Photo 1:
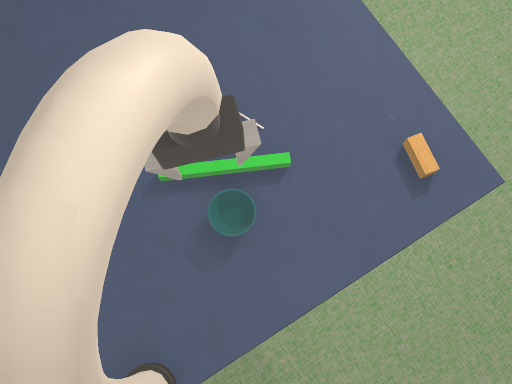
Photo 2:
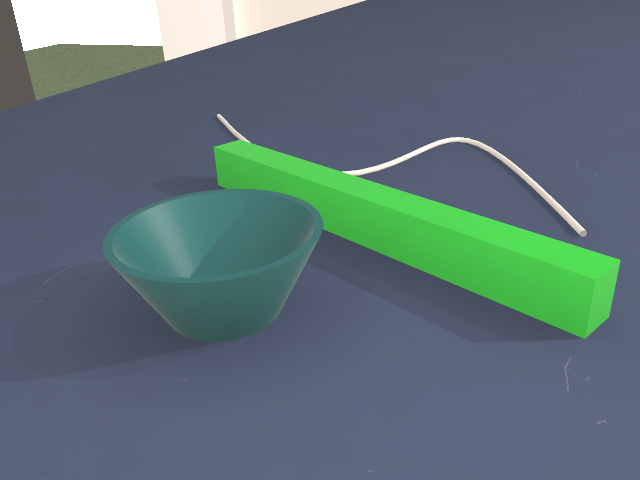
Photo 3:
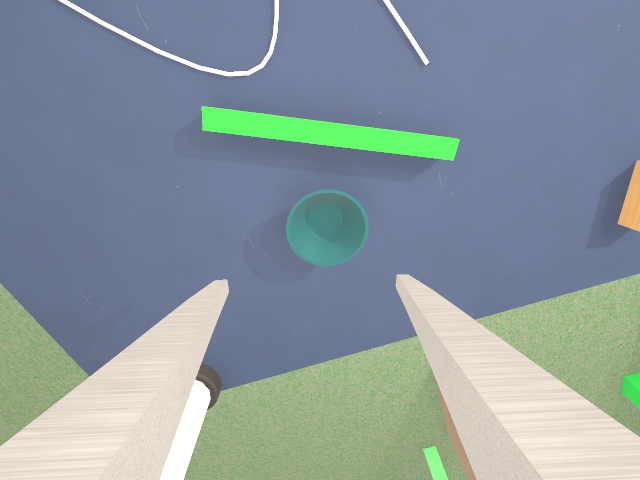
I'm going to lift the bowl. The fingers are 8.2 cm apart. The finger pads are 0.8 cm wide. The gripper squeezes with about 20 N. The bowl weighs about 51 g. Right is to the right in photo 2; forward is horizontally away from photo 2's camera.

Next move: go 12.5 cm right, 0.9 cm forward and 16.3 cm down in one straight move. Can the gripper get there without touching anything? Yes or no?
Yes
